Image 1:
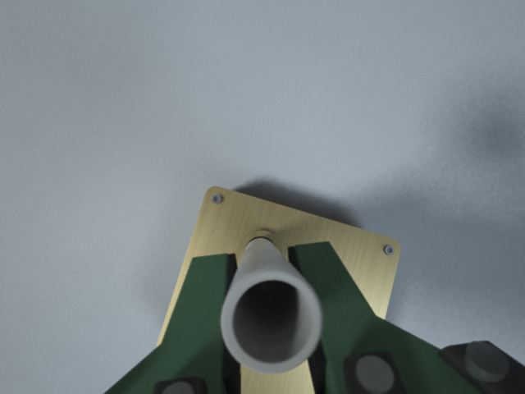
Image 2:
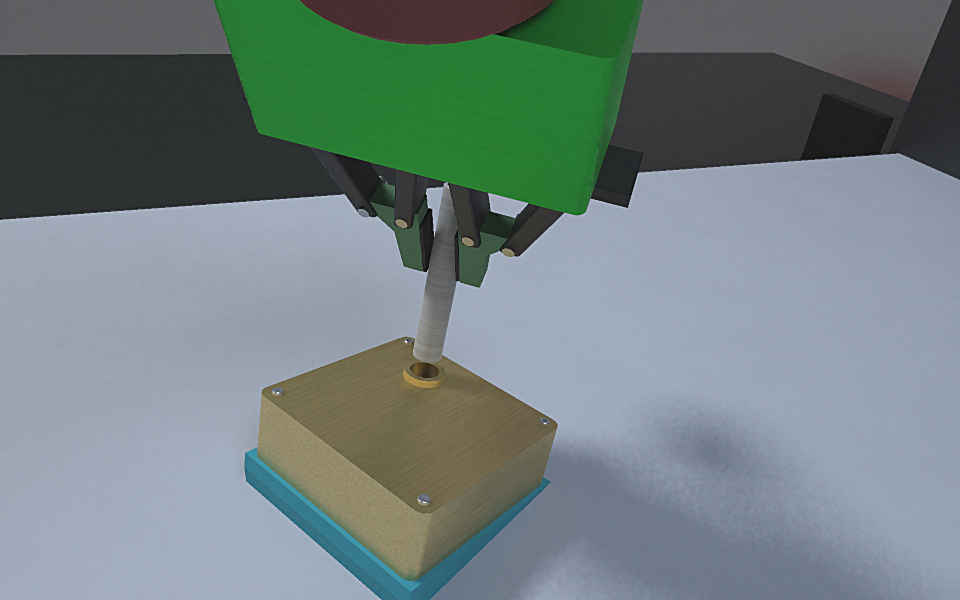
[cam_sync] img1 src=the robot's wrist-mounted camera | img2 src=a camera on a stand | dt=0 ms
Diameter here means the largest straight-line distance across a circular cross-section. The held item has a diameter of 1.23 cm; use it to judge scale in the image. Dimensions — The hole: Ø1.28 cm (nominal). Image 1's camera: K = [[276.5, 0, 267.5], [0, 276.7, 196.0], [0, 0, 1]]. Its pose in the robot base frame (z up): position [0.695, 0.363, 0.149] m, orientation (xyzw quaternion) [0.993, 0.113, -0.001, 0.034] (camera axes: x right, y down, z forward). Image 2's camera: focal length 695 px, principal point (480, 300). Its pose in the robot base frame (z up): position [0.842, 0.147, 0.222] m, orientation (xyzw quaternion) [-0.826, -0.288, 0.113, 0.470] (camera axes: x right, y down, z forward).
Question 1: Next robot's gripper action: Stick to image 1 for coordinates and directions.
It's lined up and straight, so guide it straight in.
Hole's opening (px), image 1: (260, 251)
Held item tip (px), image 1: (260, 254)
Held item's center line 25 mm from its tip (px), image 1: (262, 263)
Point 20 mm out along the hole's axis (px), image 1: (261, 257)
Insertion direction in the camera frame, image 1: [-0.04, 0.10, 0.99]
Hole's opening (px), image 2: (424, 370)
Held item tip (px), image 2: (427, 354)
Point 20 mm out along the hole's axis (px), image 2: (432, 329)
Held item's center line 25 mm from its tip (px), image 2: (437, 302)
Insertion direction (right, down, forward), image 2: [-0.19, 0.89, 0.41]
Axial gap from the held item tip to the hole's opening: 7.5 mm
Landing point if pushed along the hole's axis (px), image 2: (424, 370)
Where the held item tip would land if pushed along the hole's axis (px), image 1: (260, 252)
